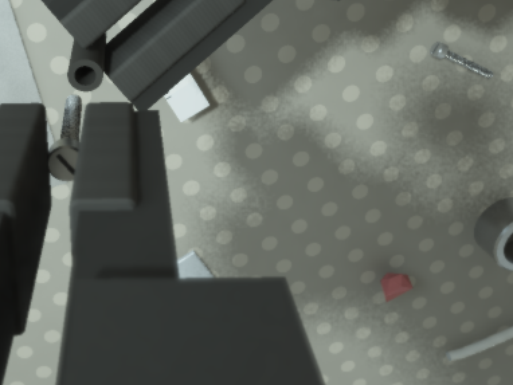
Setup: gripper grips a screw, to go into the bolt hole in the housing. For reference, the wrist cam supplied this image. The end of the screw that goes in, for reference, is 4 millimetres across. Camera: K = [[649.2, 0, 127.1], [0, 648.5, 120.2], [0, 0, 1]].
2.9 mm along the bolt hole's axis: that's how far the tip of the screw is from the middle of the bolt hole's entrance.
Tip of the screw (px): [74, 101]
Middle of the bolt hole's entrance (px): [85, 75]
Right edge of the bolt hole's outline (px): [96, 77]
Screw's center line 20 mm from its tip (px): [70, 135]
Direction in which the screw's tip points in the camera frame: [-0.03, -0.38, 0.92]
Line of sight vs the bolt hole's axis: 26.2°
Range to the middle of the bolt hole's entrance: 15.5 cm
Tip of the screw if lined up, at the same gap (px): [84, 81]
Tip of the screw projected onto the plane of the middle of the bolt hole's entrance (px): [75, 96]
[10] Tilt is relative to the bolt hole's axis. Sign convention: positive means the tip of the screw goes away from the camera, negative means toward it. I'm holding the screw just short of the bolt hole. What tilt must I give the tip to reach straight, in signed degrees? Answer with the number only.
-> -7.9
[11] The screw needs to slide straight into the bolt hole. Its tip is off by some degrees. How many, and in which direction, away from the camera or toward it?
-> 7.9 degrees, away from the camera.
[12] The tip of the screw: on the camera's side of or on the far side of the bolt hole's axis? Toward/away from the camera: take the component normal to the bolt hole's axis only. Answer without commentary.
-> Far side
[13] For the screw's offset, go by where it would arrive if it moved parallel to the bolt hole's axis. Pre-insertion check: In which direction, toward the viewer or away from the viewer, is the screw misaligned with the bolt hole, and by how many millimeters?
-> Away from the viewer, 6 mm
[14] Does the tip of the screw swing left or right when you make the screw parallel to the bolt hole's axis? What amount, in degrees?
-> 0.9° right
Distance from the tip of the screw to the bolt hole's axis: 6 mm
